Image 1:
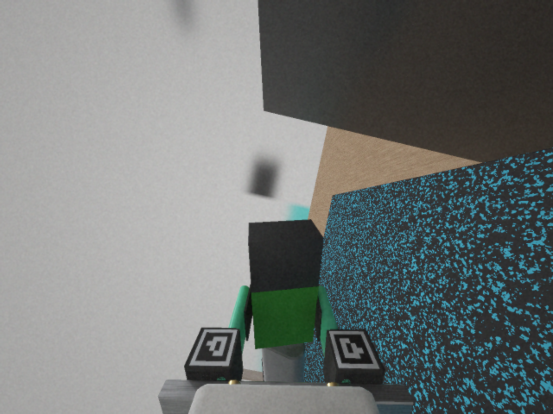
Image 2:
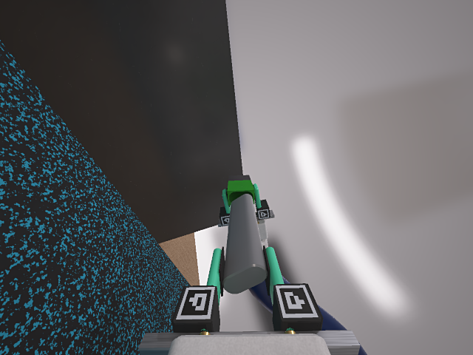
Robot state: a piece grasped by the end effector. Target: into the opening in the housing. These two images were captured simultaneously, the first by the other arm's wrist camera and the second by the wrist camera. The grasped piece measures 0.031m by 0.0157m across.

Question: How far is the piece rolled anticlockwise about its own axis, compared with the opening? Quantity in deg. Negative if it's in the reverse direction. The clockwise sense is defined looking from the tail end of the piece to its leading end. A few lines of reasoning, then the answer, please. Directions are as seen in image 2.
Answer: Across its leading end, its midline runs from [232, 207] to [250, 196]
Matched to the opening, that would run from [230, 202] to [252, 201]
So it's rolled about 31° anticlockwise
Answer: 31
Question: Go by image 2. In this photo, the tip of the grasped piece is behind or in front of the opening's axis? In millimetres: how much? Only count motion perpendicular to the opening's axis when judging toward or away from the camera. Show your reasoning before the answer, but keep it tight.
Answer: Leading end at [241, 202], opening at [241, 197]
Gap along the axis ≈ 6.9 mm
Pushed straight in, it lands at [241, 199]
Its miss has a component of 2.2 px away from the viewer
Scale that way ≈ 0.68 px/mm
Offset = 2.2 / 0.68 = 3.2 mm
Answer: Behind, 3.2 mm
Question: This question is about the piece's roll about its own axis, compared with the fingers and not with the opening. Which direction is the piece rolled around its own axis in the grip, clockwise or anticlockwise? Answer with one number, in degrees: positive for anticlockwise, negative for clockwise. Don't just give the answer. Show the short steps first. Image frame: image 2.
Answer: Across its leading end, its midline runs from [232, 207] to [250, 196]
Square in the fingers, that would run from [230, 202] to [252, 201]
So it's rolled about 31° anticlockwise
Answer: 31
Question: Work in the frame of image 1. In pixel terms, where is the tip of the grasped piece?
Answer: [282, 341]
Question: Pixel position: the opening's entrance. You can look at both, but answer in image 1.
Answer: [281, 329]
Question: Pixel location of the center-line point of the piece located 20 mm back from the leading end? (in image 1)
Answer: [282, 359]
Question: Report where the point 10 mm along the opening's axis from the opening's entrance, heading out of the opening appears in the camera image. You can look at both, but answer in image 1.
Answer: [281, 339]
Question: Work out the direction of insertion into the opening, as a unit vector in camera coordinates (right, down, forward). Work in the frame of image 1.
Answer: [0.00, -0.93, -0.37]
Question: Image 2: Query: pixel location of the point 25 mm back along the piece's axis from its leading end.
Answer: [241, 211]
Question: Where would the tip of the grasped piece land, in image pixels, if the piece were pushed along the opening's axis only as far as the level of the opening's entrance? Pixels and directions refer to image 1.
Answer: [282, 334]
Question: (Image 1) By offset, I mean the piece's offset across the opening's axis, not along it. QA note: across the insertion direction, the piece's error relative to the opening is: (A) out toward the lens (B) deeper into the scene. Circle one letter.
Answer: A
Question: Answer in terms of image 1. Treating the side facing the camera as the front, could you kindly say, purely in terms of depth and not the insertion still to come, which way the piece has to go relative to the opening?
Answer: Toward the back
